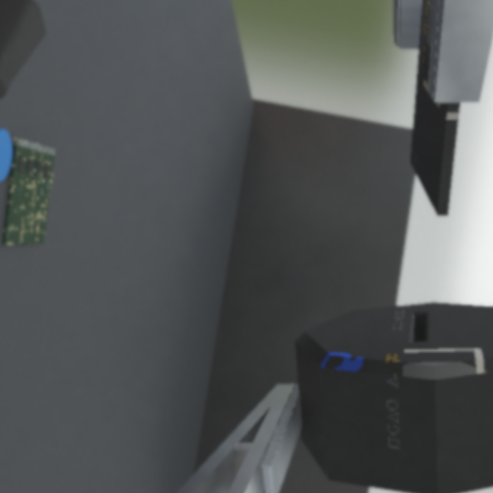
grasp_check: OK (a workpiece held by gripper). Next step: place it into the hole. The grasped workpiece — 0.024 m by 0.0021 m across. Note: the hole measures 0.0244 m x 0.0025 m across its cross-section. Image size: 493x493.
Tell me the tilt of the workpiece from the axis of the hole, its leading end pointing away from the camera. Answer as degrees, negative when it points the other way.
20.7
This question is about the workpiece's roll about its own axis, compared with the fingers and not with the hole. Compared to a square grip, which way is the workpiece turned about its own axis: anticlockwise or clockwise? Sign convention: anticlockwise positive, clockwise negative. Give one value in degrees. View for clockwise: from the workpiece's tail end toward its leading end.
0.0
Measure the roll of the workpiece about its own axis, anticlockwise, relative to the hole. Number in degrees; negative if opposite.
13.5
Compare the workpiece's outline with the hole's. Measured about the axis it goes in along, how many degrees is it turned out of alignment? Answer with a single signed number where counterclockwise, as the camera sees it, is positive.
+13.5 degrees
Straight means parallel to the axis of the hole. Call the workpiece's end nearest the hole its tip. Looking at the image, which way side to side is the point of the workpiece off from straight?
Left
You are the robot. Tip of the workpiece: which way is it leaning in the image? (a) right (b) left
b
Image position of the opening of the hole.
(419, 325)
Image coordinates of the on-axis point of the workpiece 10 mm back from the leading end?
(432, 138)
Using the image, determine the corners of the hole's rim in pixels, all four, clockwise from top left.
(414, 312), (426, 312), (425, 341), (412, 341)
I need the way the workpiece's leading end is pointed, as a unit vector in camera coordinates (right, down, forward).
[-0.08, 0.82, 0.56]
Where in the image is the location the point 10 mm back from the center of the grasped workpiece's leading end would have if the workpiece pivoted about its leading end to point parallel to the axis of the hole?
(426, 134)
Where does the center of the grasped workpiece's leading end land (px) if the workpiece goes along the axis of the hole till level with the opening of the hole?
(430, 328)
